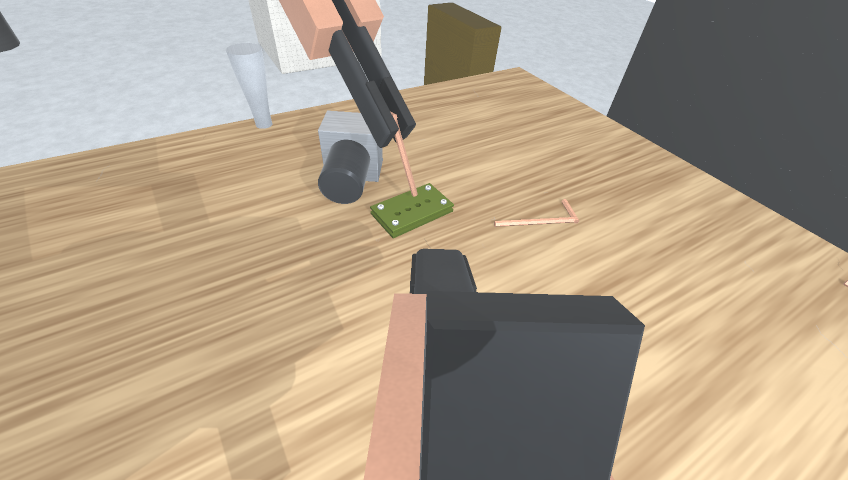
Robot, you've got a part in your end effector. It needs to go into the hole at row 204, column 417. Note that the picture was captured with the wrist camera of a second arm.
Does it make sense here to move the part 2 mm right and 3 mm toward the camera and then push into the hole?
Not yet. Tilt the part's top 14.6 degrees right, pivoting on its leading end. Then make that move, and guide it straight in.

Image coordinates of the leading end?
(414,194)

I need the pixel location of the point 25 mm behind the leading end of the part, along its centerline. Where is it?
(406,166)

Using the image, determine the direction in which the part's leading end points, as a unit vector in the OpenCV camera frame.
[0.20, 0.67, 0.71]

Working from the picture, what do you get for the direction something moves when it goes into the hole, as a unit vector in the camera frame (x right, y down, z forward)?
[-0.06, 0.70, 0.71]

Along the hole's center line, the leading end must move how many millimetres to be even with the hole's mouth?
6 mm
